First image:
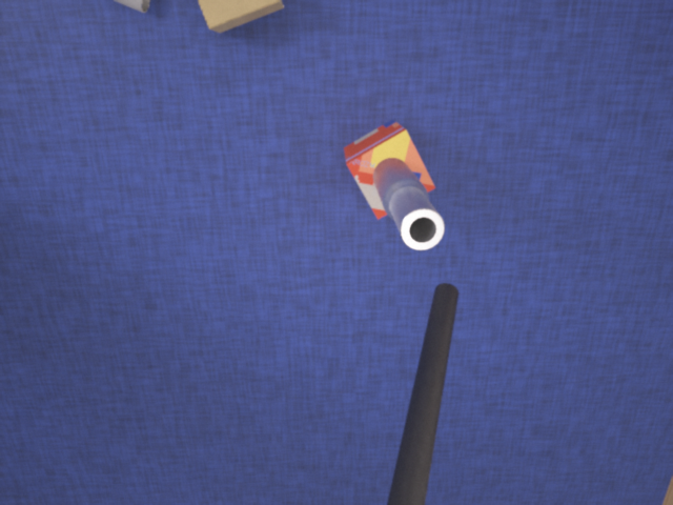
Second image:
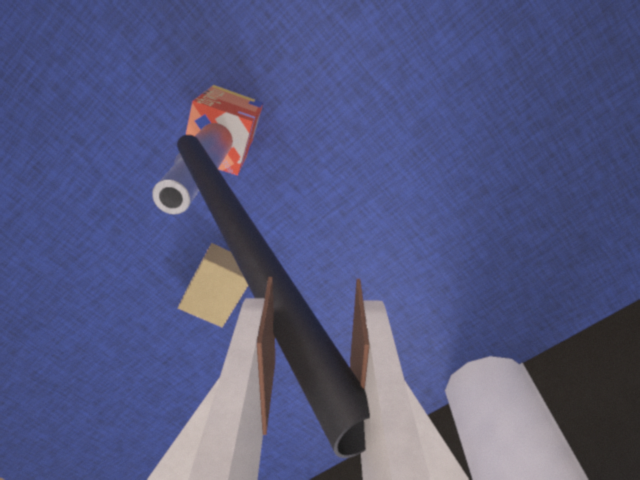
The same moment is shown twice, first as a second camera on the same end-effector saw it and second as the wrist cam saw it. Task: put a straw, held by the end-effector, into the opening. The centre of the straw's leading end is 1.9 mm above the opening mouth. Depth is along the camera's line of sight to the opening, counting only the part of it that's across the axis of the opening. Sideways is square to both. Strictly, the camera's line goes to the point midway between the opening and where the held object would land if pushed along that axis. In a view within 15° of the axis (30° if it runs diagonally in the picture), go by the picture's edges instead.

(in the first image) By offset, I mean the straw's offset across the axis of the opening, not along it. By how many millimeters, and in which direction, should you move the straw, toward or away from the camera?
24.0 mm toward the camera

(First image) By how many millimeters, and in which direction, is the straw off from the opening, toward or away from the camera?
24.0 mm away from the camera

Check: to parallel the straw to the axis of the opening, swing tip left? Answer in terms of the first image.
yes

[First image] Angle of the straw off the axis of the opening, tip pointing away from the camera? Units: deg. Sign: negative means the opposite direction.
-5

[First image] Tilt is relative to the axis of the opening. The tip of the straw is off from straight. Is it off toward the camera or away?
toward

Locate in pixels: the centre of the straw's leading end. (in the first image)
(446, 292)

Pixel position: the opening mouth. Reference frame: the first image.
(422, 230)

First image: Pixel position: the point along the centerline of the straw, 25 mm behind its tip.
(436, 346)

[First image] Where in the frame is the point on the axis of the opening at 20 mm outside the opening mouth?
(435, 252)

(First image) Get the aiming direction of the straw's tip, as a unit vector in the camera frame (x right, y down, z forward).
[0.31, -0.60, 0.74]

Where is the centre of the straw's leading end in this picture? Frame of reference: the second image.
(188, 145)

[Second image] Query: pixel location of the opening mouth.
(170, 197)

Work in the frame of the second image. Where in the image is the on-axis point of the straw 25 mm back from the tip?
(203, 169)

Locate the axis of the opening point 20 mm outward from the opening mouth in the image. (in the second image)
(153, 220)

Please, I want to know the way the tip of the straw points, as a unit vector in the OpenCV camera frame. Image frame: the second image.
[-0.42, -0.48, 0.77]

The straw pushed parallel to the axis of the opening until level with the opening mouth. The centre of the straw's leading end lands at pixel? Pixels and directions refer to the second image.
(190, 143)

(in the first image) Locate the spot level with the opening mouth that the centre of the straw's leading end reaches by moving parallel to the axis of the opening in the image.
(445, 289)

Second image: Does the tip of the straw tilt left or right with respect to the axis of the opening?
left

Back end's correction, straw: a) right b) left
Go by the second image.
b

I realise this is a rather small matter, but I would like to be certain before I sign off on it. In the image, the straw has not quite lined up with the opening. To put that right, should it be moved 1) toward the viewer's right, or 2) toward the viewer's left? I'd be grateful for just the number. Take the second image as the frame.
2
